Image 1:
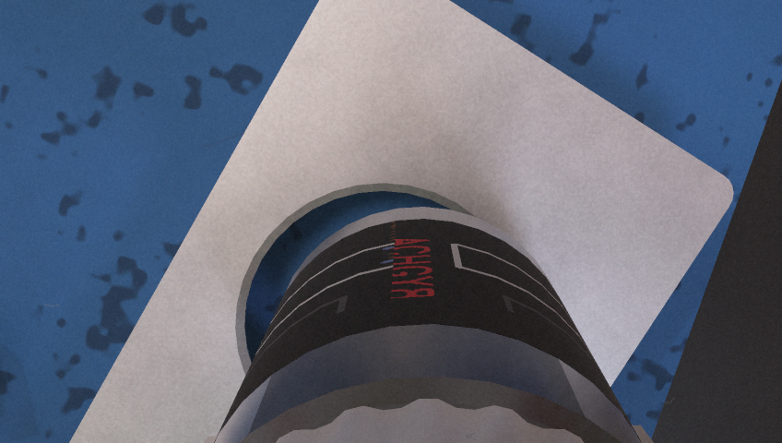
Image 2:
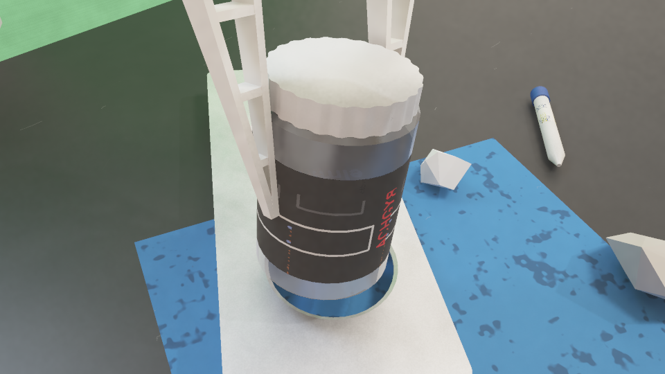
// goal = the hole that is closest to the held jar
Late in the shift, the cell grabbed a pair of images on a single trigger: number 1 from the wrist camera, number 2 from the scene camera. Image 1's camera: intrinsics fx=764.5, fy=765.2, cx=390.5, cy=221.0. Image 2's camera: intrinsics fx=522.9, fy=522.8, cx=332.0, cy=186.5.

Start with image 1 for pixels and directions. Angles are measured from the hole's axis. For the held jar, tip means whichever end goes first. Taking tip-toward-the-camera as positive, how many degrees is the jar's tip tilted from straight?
2 degrees
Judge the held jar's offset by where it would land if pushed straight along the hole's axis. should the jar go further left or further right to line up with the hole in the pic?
further left
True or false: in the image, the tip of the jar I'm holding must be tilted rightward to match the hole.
False
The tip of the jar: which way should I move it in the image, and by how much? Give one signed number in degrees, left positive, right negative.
7°
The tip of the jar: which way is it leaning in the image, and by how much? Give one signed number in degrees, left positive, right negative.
-7°
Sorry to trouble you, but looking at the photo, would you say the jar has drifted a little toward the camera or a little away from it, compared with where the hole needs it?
away
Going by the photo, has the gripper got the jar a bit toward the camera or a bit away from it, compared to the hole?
A bit away from the camera, 2.0 mm.
